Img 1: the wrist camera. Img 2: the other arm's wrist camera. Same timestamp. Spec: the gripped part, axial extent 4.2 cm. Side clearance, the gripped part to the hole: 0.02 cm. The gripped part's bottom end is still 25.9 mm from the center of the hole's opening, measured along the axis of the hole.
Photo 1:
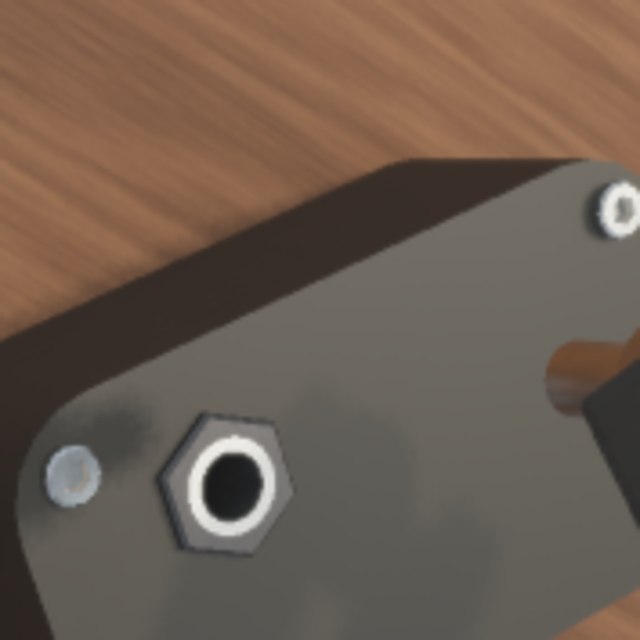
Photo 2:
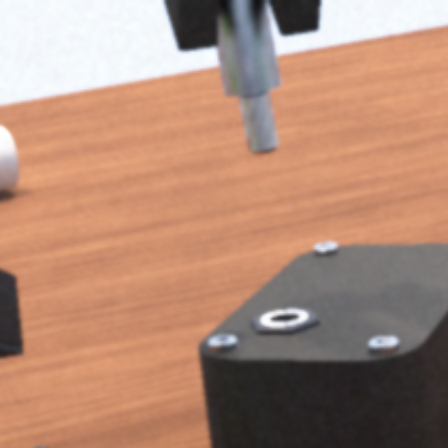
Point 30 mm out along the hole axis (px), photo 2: (266, 146)
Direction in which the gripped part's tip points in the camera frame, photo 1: [-0.35, -0.07, 0.93]
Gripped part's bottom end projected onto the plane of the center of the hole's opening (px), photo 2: (279, 292)
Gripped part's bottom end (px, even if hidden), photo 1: (570, 378)
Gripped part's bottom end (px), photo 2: (264, 151)

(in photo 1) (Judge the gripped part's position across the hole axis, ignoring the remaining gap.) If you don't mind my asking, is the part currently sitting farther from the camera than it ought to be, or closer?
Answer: farther

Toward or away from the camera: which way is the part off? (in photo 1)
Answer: Away from the camera
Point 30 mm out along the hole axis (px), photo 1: (470, 553)
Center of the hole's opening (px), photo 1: (231, 486)
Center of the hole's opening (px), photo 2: (284, 318)
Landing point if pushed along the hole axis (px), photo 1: (354, 346)

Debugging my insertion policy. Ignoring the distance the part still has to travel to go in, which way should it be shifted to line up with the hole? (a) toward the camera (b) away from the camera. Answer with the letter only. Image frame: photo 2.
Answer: a
